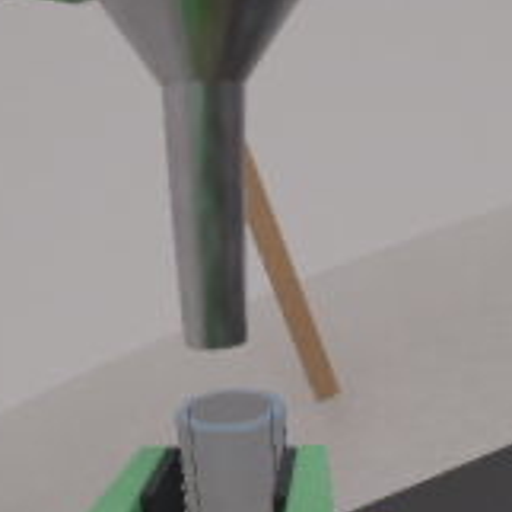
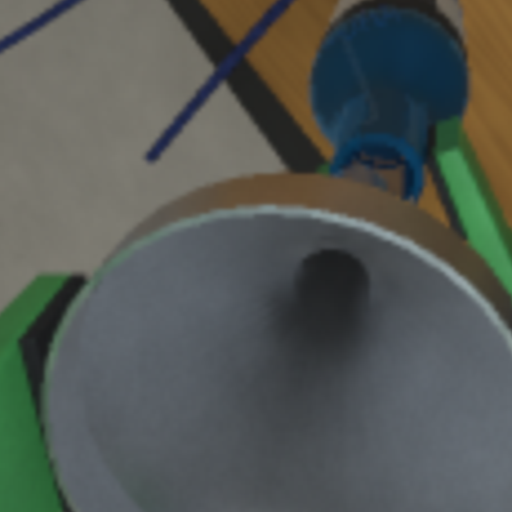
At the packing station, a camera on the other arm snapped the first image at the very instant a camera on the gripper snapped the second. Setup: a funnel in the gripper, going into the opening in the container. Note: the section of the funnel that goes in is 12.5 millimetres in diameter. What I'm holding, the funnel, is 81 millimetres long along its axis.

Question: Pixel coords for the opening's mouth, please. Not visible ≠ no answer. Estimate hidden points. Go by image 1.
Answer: (229,407)
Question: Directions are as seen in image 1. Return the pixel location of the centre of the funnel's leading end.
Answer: (216,342)
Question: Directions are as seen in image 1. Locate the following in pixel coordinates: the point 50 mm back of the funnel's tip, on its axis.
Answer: (202,19)
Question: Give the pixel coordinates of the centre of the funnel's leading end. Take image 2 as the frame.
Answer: (359,192)
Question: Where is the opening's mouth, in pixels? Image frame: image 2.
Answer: (376,178)
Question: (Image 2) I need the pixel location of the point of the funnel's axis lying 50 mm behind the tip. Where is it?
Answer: (322,319)
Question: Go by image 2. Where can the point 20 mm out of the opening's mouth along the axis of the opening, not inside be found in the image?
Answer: (371,223)
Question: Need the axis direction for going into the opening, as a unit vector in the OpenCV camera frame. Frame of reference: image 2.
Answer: [-0.06, -0.51, 0.86]
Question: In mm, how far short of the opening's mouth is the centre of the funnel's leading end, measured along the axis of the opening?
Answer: 10.1 mm
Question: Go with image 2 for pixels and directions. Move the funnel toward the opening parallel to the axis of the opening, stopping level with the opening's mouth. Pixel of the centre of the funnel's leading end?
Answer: (362,171)
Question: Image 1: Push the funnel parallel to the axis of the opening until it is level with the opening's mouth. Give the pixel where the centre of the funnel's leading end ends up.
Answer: (220,402)
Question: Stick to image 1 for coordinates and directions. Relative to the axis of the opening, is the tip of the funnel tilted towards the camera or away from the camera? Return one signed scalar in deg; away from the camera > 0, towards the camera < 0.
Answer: -4
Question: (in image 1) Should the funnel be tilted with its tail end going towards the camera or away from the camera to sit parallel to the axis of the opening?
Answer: towards
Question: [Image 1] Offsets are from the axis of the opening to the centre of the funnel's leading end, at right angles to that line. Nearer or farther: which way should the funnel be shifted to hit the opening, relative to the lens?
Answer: Nearer
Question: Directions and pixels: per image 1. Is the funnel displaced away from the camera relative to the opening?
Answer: Yes
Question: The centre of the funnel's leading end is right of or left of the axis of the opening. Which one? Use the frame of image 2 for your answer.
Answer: left
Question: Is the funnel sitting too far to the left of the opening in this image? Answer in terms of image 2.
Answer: Yes
